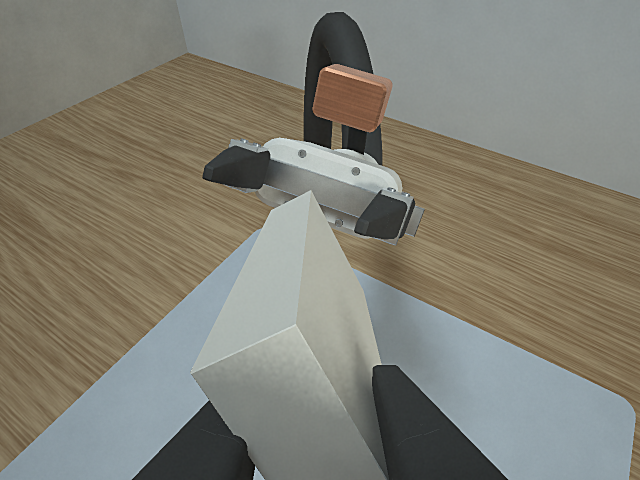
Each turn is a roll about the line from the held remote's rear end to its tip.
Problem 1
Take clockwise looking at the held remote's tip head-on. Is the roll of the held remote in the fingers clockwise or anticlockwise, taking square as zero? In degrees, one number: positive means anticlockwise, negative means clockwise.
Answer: -27
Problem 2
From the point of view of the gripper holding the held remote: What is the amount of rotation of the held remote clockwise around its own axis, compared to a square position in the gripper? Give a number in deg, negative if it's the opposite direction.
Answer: -27
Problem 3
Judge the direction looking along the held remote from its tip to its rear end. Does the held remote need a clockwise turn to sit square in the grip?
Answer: No
